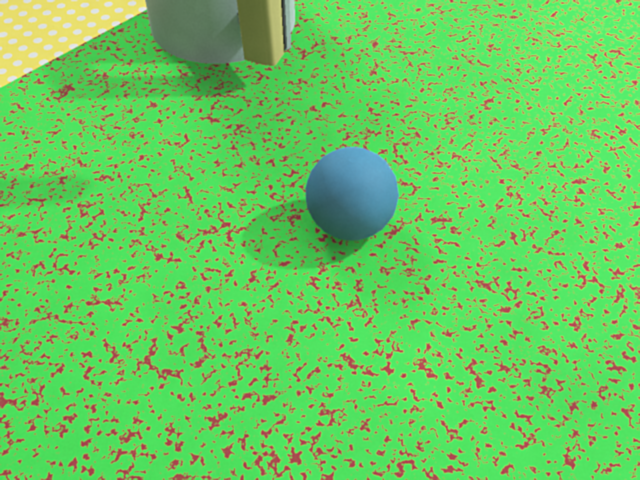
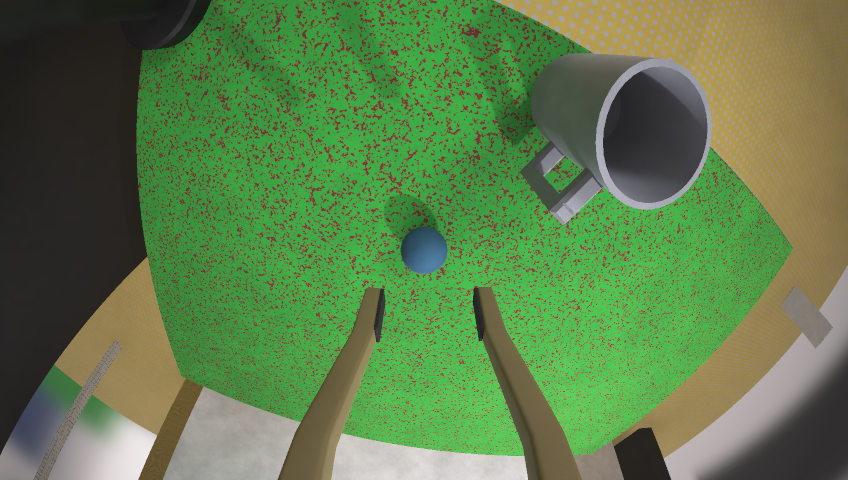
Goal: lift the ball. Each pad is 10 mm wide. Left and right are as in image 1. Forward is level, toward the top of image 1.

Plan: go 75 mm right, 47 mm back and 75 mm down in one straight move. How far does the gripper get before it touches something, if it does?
All the way
